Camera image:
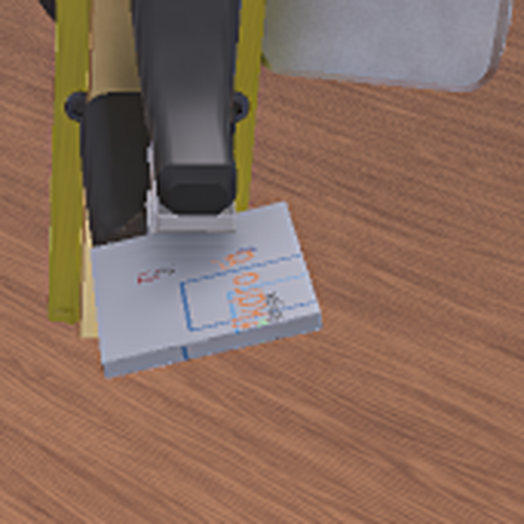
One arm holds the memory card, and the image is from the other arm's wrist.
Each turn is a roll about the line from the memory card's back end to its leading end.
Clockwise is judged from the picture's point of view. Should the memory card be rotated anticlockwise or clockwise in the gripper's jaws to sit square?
clockwise
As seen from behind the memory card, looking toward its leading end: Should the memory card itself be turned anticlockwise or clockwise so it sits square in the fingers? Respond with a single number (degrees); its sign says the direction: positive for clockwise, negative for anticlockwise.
-15
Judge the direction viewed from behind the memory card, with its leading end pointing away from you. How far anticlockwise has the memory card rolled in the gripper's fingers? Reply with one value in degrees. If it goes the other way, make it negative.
-15
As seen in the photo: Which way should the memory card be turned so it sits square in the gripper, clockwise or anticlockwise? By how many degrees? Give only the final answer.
15 deg clockwise
